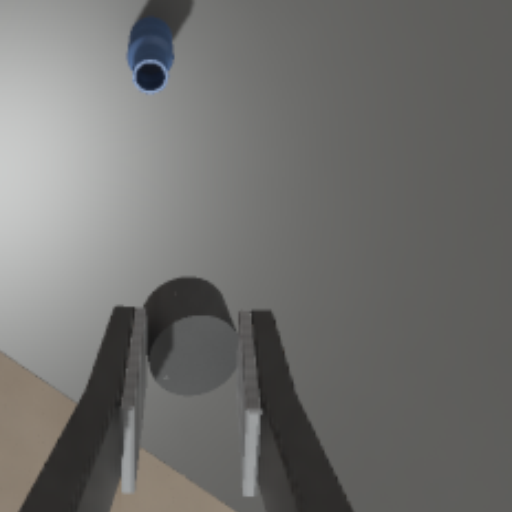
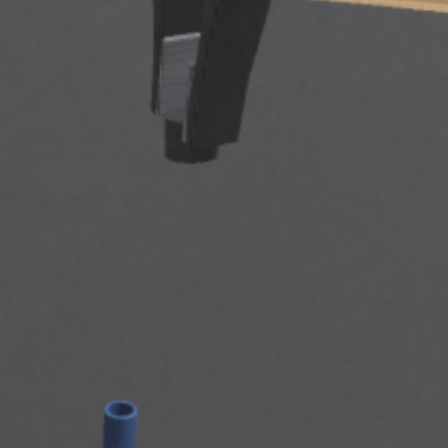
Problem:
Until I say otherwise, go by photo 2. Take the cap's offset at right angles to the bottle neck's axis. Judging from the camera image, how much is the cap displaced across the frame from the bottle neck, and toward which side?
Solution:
19 mm toward the right
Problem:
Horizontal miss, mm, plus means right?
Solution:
19 mm
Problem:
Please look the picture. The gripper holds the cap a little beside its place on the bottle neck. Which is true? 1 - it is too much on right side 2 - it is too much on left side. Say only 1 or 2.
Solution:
1
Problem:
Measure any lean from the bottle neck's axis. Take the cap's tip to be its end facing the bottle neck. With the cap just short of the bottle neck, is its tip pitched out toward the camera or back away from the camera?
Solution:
Out toward the camera
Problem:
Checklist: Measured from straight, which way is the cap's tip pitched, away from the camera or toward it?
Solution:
The tip is pitched 7° toward the camera.
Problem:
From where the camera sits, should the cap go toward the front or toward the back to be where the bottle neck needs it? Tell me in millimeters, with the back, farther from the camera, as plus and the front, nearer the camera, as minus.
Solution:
-18 mm
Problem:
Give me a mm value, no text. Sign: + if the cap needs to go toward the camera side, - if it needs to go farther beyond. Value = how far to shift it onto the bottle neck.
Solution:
18
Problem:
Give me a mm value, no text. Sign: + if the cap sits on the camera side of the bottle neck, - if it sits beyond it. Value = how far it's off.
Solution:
-18
